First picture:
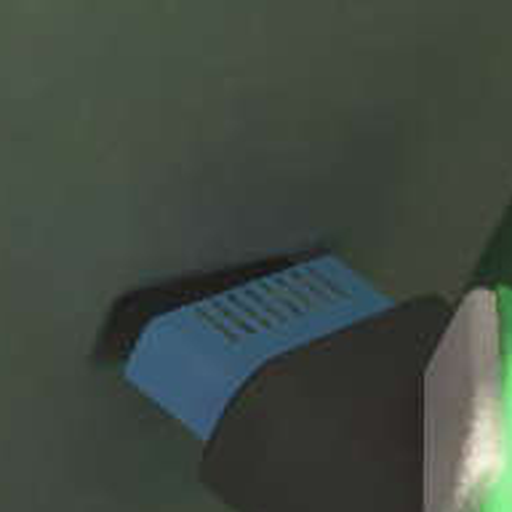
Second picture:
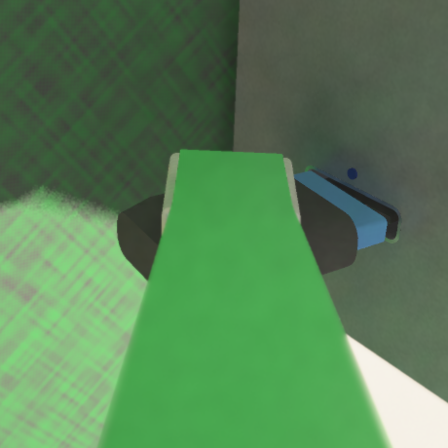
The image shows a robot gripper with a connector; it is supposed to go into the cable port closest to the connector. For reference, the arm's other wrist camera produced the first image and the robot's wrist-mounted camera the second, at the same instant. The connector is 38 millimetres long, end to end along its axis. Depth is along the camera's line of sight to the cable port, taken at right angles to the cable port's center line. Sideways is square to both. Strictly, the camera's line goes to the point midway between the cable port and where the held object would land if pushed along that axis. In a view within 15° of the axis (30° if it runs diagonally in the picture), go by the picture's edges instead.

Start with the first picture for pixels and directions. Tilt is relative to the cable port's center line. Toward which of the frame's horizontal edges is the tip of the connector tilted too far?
Toward the bottom edge
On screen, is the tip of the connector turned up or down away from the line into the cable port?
down
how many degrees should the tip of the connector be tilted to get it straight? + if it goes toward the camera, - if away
-5°
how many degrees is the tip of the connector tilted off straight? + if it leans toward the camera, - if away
+5°
